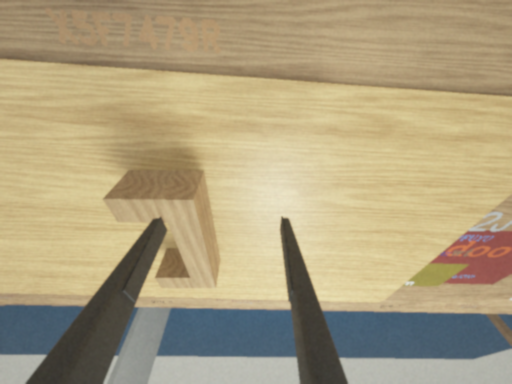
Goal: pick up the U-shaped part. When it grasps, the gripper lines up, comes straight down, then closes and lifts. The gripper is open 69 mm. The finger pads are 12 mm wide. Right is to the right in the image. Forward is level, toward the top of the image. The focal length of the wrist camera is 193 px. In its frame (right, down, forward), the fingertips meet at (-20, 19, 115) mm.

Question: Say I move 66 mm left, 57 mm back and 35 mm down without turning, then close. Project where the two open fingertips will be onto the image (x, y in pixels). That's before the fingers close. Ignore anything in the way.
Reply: (125, 235) and (200, 235)

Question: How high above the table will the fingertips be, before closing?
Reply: 11 mm

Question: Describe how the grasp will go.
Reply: A finger hits the U-shaped part on the way in.
